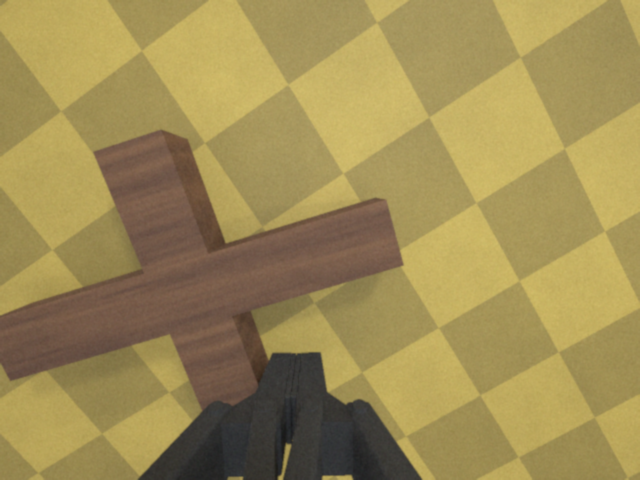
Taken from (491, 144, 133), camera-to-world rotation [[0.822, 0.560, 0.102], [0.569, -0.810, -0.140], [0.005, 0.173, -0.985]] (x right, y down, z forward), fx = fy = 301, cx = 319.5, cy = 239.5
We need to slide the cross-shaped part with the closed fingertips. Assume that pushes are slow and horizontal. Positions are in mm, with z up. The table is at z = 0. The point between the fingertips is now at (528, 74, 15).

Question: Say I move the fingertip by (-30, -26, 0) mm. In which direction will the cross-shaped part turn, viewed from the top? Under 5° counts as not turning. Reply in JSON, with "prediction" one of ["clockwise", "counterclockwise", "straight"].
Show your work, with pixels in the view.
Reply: The push goes from (296, 372) to (206, 381).
In the view, it goes mostly left.
The center of mass is at (199, 285). Projected to the push's height, it's at (195, 289).
The push's line passes below the center of mass.
Pushing left, below the center of mass, turns it clockwise.
Answer: {"prediction": "clockwise"}
